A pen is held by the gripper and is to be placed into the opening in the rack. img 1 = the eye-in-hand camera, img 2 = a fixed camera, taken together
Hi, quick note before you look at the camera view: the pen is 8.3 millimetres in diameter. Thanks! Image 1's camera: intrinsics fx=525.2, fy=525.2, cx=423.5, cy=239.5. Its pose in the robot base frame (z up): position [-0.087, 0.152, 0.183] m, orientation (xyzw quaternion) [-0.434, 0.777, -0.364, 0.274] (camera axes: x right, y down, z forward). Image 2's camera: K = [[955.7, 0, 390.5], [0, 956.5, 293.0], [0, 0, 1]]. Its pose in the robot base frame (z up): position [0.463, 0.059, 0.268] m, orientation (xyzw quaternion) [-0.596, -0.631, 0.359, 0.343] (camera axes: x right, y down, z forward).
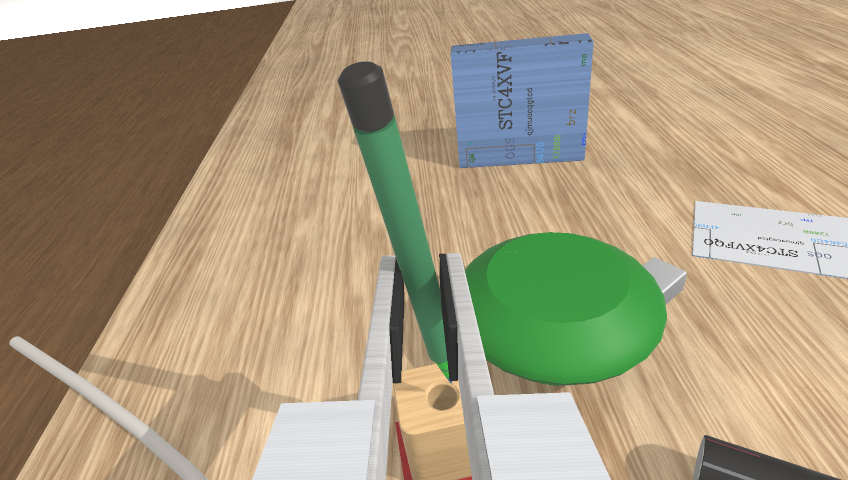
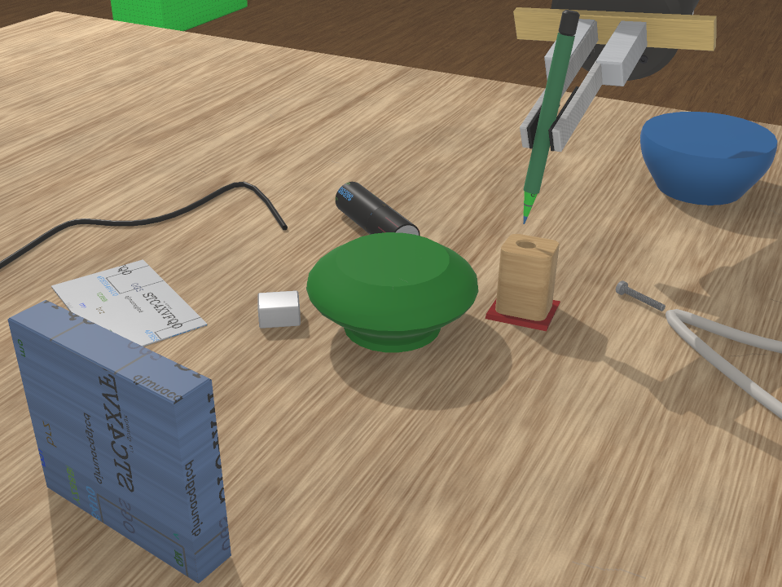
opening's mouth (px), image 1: [442, 395]
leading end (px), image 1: [451, 382]
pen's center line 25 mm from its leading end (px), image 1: [437, 337]
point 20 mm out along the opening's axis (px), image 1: [437, 358]
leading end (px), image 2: [523, 223]
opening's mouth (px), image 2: [526, 243]
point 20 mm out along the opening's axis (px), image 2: [530, 208]
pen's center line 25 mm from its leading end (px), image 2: [534, 178]
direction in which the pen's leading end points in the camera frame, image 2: [-0.15, 0.89, 0.42]
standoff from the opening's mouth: 10 mm
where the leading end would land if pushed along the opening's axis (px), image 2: [522, 241]
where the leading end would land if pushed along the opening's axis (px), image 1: [452, 399]
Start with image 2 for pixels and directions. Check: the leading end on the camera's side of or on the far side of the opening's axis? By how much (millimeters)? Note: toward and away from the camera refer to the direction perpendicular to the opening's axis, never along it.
3 mm to the far side
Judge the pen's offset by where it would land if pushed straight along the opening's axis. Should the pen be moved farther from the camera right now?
No
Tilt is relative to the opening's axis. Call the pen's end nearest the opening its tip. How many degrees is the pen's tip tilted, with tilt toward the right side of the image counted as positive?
-6.6°
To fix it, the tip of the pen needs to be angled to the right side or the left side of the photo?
It needs to be angled to the right side.
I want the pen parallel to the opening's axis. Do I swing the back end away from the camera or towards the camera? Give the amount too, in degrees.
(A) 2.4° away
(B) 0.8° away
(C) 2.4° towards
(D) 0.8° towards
C
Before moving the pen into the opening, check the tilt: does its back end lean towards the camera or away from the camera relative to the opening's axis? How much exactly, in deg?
2.4° away
